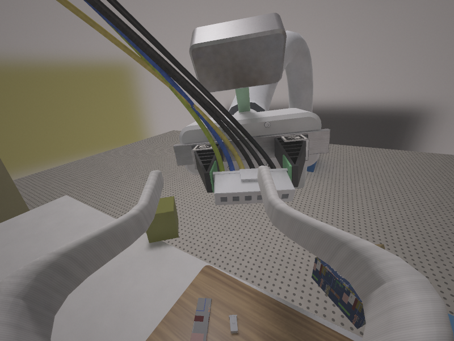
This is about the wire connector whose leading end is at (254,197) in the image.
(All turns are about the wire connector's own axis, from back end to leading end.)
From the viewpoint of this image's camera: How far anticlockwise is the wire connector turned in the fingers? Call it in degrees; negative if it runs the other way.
-6
